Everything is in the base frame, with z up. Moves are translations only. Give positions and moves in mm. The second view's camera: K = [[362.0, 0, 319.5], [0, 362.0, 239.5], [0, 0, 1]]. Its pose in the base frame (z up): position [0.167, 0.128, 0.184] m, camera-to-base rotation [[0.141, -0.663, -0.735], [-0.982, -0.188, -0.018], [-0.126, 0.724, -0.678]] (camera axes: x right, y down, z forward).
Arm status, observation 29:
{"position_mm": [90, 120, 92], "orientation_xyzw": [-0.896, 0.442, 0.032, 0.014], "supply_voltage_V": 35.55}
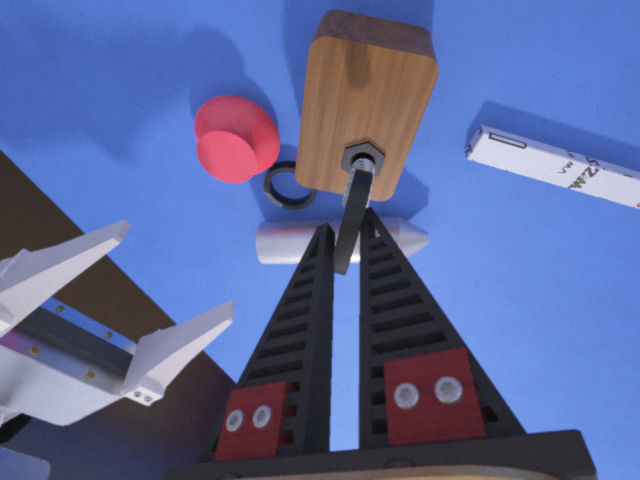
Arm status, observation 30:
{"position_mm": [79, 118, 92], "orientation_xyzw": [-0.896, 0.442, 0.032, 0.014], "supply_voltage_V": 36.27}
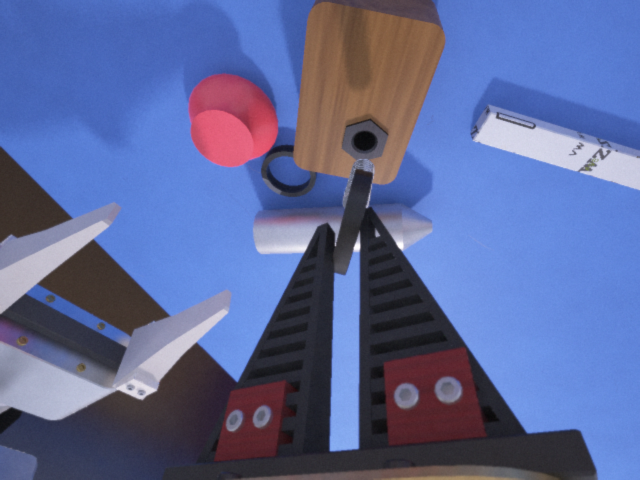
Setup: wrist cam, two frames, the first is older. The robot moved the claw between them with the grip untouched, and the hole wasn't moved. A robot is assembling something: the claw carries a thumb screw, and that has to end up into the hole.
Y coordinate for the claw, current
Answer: 118 mm

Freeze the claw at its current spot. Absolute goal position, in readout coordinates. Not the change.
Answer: [79, 118, 92]

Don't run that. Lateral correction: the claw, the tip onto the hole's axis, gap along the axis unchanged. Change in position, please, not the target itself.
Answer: [2, 1, 0]

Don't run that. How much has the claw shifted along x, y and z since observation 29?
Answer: [-11, -2, 0]
